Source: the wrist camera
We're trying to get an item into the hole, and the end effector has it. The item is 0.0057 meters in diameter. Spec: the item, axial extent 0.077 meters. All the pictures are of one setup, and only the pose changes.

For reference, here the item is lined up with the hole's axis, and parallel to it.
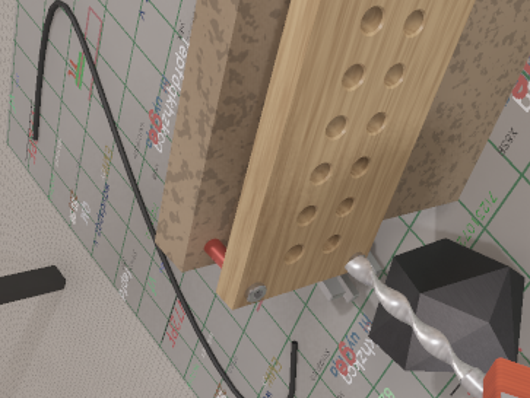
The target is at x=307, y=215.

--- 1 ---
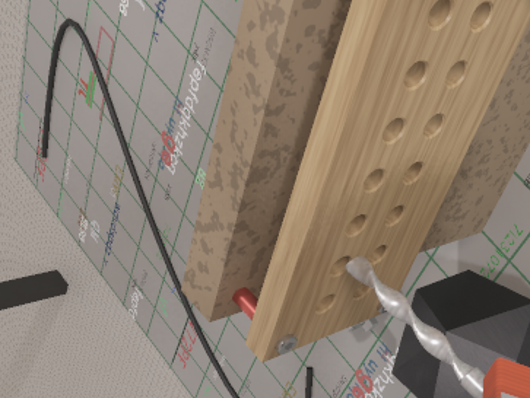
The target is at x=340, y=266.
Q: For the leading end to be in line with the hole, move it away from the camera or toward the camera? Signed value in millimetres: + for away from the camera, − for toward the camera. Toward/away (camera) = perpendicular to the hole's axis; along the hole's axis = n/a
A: -1
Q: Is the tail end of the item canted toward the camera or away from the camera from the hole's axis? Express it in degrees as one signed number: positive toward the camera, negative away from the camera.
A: 0

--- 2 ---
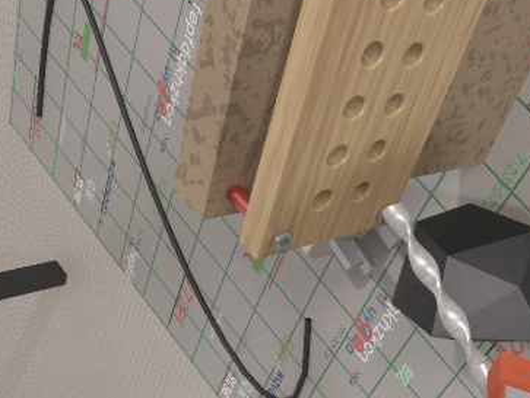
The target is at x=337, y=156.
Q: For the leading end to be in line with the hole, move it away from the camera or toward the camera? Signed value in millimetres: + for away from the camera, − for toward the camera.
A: 0
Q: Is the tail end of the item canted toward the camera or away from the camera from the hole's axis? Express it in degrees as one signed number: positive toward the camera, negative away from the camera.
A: -13

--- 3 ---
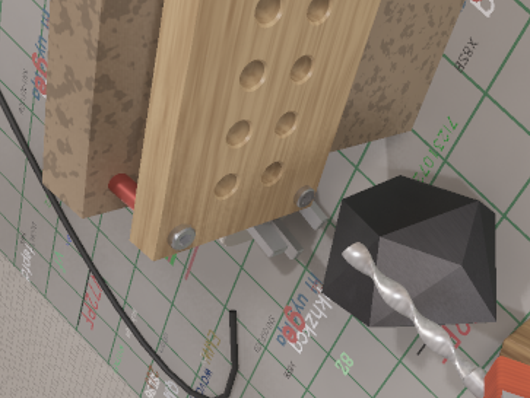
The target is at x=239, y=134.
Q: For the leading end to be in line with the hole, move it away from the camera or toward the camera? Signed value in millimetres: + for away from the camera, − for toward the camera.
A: -29
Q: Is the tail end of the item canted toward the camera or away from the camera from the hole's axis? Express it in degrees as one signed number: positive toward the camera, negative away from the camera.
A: -3

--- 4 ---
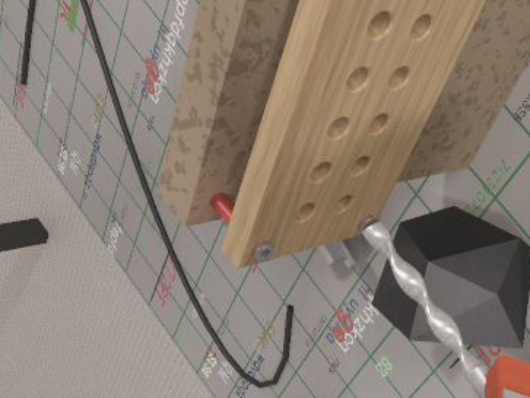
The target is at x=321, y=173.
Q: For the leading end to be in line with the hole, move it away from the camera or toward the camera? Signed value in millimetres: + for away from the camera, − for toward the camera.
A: 0
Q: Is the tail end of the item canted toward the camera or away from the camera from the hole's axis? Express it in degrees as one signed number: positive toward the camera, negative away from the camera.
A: -7

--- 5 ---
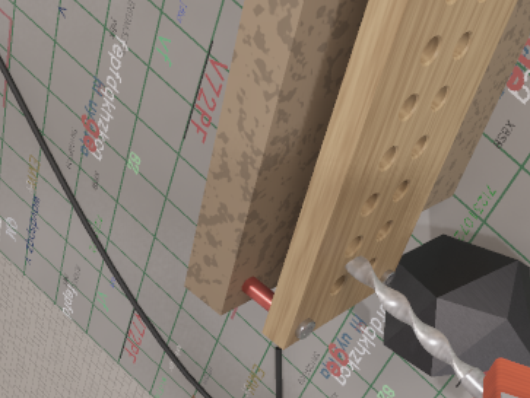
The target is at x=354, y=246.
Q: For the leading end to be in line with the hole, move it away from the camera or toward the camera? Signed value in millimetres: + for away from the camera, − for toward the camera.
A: -1
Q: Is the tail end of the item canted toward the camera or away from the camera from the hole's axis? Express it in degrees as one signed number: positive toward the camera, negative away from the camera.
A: 7

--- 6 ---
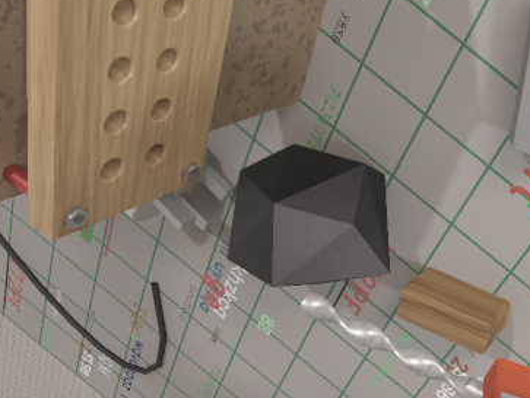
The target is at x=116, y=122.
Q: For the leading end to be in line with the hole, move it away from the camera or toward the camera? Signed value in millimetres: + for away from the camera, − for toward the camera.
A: -5
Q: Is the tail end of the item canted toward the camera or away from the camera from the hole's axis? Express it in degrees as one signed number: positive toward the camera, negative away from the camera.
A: -4

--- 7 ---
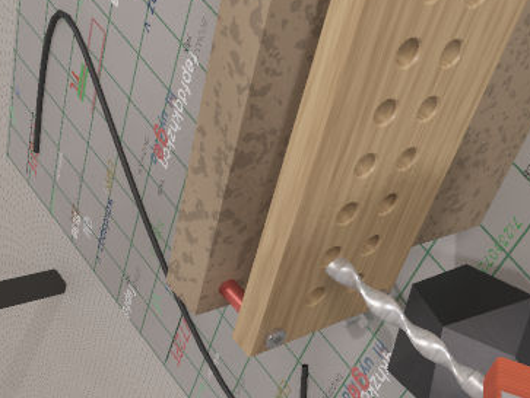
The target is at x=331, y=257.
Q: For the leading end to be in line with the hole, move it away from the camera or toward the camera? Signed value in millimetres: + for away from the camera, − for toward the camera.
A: 2
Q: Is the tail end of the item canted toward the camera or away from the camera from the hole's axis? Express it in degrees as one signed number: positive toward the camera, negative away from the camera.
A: -11
